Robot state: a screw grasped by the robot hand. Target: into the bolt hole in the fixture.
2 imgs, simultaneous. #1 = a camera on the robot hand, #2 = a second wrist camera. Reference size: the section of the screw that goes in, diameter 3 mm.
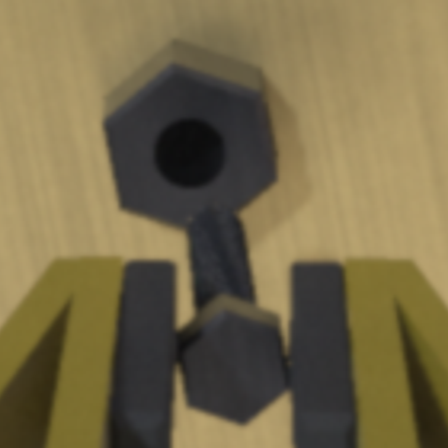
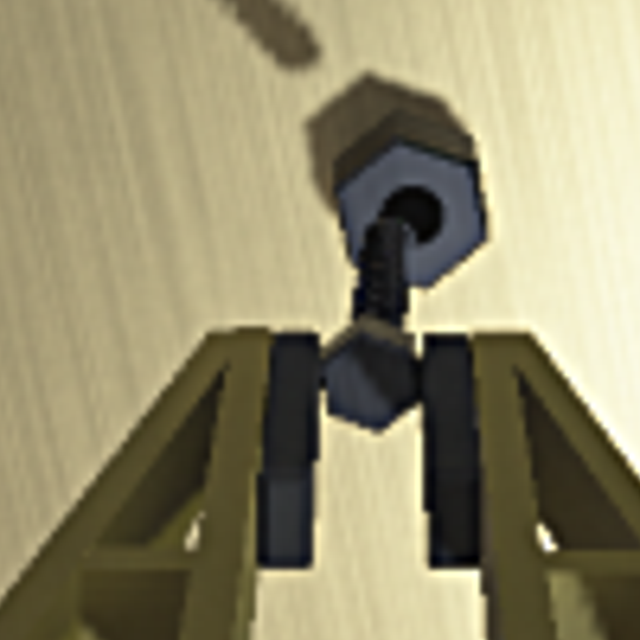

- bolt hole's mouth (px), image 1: (189, 153)
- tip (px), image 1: (215, 231)
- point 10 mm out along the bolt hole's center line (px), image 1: (186, 211)
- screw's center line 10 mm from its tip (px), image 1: (224, 298)
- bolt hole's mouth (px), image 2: (412, 216)
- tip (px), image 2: (388, 241)
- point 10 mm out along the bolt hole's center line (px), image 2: (414, 280)
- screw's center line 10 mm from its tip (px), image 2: (379, 311)
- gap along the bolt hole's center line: 8.2 mm
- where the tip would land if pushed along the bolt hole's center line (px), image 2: (387, 190)
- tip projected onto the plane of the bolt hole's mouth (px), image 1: (216, 182)
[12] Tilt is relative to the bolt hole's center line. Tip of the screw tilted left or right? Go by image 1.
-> Left
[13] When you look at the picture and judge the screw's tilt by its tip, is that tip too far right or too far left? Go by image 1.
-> The tip is too far left.
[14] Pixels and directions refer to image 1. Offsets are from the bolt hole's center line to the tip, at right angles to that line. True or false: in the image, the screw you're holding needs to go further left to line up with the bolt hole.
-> True
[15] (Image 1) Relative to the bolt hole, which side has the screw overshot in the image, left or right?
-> Right
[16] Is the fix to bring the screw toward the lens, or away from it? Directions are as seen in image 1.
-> Toward the lens, 1.5 mm.
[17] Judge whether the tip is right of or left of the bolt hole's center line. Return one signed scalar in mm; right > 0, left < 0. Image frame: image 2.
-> -1.4
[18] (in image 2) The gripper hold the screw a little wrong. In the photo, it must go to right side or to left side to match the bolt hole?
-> Right side
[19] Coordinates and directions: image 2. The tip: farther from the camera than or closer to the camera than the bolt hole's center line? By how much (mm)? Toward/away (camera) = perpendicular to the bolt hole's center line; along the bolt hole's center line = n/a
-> 1.6 mm closer
